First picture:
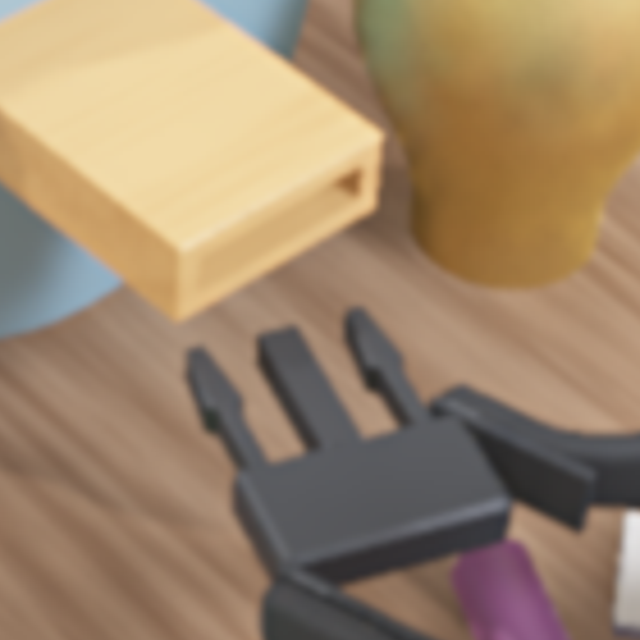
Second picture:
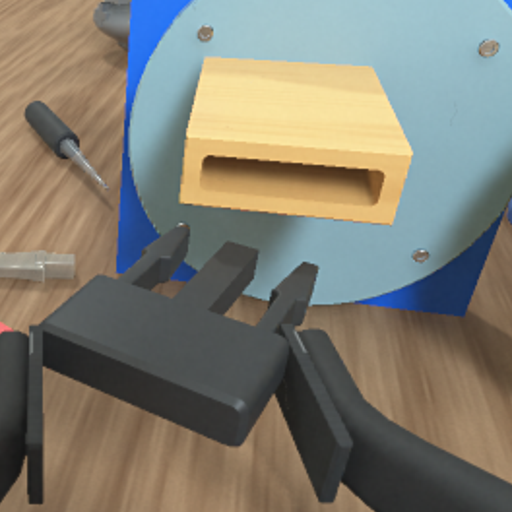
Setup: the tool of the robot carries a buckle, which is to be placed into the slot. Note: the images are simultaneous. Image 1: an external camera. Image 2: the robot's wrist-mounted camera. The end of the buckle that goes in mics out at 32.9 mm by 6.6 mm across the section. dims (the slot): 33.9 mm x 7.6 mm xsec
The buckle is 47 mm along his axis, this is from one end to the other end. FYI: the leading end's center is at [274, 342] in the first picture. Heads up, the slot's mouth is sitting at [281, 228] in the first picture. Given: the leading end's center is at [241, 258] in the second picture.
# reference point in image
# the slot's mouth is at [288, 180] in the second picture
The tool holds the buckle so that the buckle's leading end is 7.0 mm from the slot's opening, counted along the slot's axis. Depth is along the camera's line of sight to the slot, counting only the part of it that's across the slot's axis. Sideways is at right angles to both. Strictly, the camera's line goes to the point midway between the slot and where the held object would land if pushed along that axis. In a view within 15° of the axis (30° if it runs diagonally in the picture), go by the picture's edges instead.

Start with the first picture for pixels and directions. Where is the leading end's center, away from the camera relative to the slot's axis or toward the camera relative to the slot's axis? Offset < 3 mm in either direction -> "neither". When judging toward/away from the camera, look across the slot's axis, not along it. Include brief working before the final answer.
The first picture: leading end at [274, 342], slot at [281, 228]
The second picture: leading end at [241, 258], slot at [288, 180]
Let g be the gap along the axis, d the offset away from the first picture's camera, and s the offset downward in the first picture
s ≈ 14.3 mm
In the first picture it looks 9.7 mm out along the axis: 0.85 g + 0.52 d - 0.01 s = 9.7
In the second picture it looks 14.3 mm out along the axis: 0.4 g + 0.84 d + 0.37 s = 14.3
Solving: g = 7.1 mm, d = 7.4 mm
=> away
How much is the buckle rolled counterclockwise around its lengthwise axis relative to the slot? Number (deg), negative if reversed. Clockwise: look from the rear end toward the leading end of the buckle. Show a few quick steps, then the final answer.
Across its leading end, its midline runs from [184, 364] to [362, 320]
Matched to the slot, that would run from [184, 364] to [362, 319]
So it's rolled about 0°
=> 0
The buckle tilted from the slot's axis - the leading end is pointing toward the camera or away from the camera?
away
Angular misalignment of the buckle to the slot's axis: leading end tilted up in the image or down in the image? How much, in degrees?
up, 16°
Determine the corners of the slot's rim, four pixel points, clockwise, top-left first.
[198, 257], [363, 163], [360, 200], [196, 295]
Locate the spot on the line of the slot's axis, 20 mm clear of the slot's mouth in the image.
[372, 298]
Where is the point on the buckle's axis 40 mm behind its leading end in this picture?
[380, 522]
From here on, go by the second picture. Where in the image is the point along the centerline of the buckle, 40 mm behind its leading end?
[149, 362]
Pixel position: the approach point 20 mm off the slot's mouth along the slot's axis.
[292, 227]
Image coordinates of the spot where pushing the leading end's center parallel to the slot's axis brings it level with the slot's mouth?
[242, 242]
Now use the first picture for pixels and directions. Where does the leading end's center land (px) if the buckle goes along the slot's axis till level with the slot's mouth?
[243, 317]
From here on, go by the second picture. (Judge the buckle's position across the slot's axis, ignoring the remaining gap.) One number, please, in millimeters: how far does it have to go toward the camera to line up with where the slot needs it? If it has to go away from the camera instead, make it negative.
+13.3 mm
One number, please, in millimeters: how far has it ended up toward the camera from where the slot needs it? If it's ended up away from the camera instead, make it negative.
-13.3 mm
